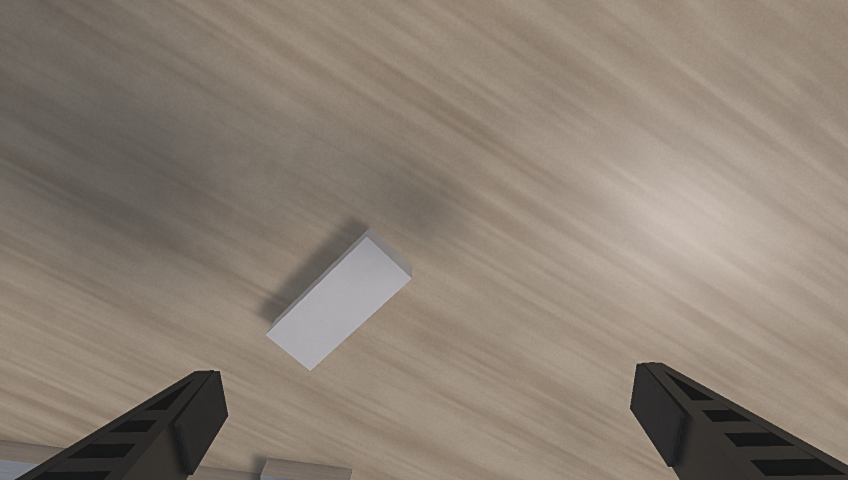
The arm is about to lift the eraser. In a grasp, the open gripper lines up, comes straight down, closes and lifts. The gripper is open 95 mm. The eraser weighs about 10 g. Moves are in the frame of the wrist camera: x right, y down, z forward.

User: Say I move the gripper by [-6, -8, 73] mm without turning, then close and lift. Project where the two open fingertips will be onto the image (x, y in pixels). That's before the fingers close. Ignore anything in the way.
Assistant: [291, 309] and [530, 305]

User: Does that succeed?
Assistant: No.

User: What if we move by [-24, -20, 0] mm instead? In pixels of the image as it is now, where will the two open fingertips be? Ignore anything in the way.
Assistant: [120, 306] and [527, 299]

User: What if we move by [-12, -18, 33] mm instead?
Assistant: [234, 298] and [543, 292]
